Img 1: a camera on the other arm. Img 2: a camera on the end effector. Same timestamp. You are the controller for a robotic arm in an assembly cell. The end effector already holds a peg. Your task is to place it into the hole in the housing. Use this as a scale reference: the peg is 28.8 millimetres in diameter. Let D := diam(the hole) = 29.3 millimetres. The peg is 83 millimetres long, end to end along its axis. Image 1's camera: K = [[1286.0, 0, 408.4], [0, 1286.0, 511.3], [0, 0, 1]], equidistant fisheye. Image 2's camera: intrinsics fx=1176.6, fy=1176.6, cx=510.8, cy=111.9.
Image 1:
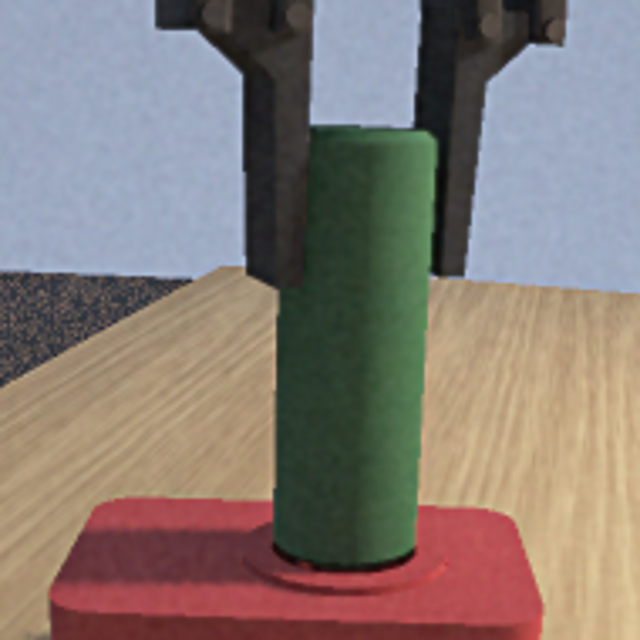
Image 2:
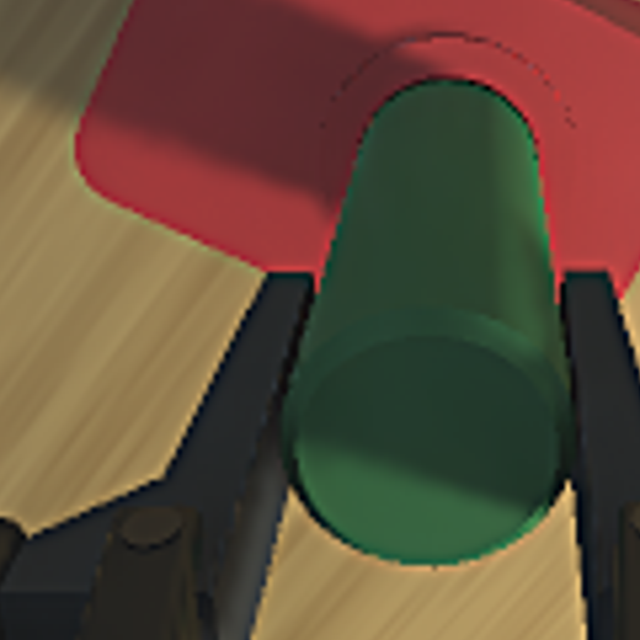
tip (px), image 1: (344, 546)
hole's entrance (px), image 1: (344, 547)
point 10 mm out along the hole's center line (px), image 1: (345, 500)
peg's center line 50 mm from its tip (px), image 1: (352, 300)
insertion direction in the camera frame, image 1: [-0.05, 0.94, 0.33]
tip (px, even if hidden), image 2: (448, 163)
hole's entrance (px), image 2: (448, 163)
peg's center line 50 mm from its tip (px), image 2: (438, 299)
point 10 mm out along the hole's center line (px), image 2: (446, 184)
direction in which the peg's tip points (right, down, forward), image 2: [-0.03, -0.29, 0.96]
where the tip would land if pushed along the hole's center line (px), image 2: (448, 162)
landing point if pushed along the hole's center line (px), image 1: (344, 547)
